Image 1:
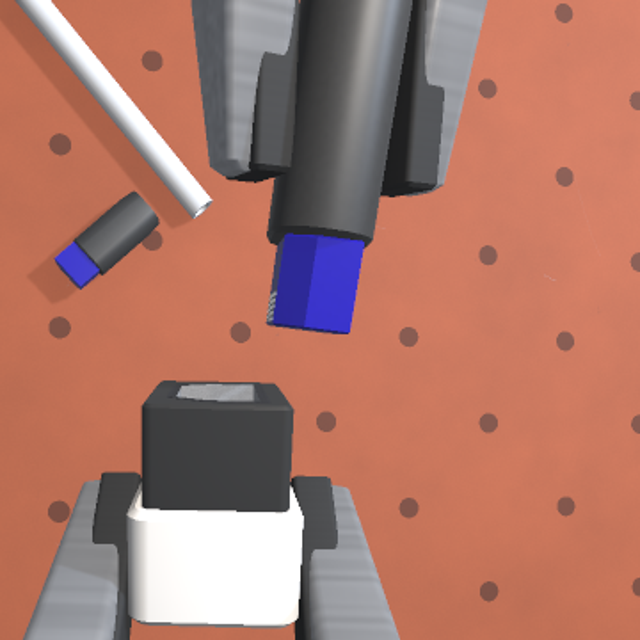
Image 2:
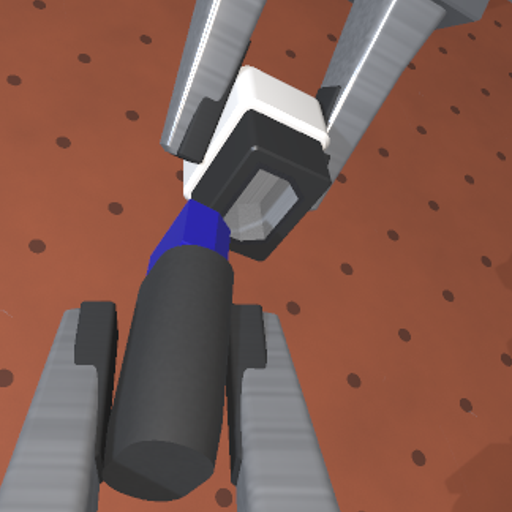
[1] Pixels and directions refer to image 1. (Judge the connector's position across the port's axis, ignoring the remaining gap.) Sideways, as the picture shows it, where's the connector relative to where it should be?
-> Too far right
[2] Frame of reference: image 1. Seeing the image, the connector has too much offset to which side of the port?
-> The right
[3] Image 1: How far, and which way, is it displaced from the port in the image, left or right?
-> 10 mm right
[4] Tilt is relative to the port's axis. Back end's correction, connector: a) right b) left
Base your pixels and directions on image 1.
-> b
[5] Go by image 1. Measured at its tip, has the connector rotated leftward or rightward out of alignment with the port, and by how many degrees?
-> Leftward, 6°
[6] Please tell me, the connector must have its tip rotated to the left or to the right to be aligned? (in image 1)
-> To the right.
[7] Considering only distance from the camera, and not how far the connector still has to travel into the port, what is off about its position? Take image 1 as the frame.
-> It is too far from the camera
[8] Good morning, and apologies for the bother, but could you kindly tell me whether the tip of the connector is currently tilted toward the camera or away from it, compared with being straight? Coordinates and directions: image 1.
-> Toward
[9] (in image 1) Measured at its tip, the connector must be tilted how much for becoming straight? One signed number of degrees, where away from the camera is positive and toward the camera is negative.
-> +2°
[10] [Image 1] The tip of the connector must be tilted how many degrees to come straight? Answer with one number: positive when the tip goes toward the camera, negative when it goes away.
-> -2°
